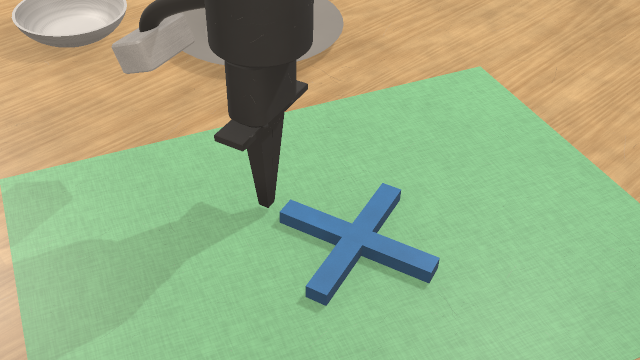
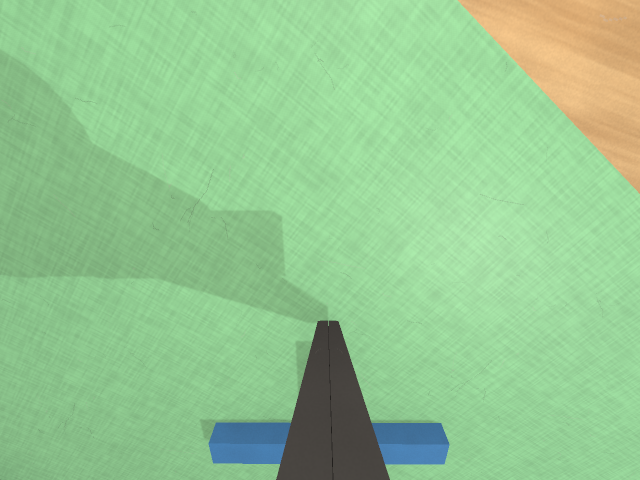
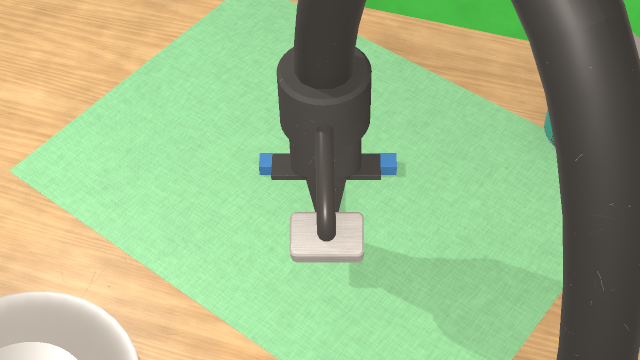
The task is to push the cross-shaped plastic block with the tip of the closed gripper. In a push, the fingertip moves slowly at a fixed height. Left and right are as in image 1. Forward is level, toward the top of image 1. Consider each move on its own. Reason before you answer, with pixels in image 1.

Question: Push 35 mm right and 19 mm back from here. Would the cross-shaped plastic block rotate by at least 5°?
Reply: Center of mass: (356, 239)
Path: (266, 204) to (309, 221)
The line of the push goes through the center of mass.
That leaves almost no lever to turn it.
Answer: No.

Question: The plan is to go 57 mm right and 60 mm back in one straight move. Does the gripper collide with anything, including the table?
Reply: Path of the gripper's tip: (266, 204) to (339, 261)
Height above the table: 6 mm to 6 mm
After 13 mm, a finger hits the cross-shaped plastic block at (282, 209).
Answer: Yes
